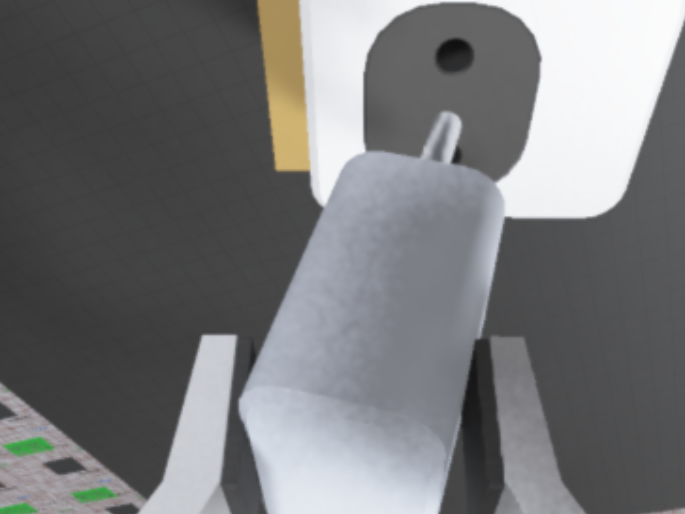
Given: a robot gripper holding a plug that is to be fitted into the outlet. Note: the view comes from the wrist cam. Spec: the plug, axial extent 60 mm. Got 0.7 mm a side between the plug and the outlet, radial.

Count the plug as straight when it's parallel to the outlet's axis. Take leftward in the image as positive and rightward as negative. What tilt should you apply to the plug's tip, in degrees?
15°
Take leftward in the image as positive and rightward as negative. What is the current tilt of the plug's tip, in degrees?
-15°
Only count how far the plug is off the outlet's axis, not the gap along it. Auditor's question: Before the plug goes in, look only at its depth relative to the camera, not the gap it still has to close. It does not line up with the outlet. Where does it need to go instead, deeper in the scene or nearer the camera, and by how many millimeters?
Nearer the camera, 1.1 mm
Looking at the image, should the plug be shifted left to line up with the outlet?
No
